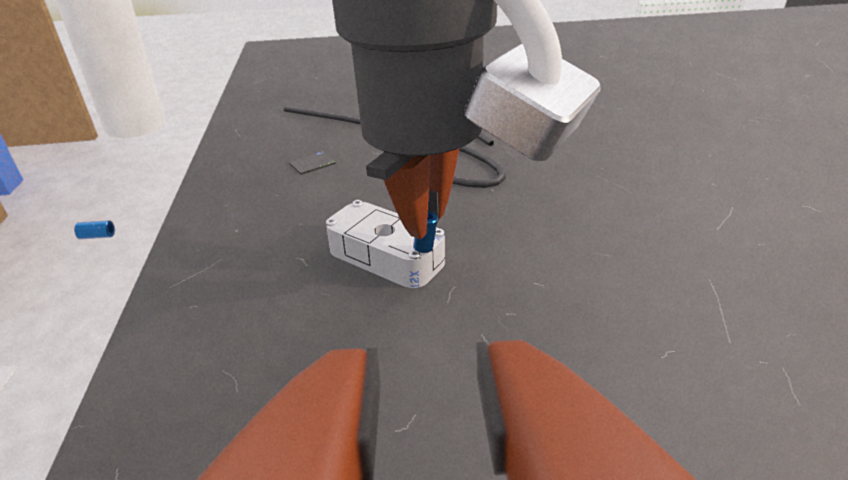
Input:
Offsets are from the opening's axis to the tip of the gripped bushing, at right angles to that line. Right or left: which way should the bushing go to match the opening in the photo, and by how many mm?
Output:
Left, 22.8 mm

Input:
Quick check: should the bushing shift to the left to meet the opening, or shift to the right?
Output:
It should shift to the left.

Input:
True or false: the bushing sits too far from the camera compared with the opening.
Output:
False

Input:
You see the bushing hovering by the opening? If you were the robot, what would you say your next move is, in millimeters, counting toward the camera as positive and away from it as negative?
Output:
-24.8 mm

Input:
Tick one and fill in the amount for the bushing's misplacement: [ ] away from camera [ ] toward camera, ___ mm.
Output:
Toward camera, 24.8 mm

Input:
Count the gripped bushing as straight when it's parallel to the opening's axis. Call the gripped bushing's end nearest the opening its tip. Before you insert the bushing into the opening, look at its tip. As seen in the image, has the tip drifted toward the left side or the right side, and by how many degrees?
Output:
The left side, 8 degrees

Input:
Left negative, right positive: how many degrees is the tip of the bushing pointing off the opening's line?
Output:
-8°

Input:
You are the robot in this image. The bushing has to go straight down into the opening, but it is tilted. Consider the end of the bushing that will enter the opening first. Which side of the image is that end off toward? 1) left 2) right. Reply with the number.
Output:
1
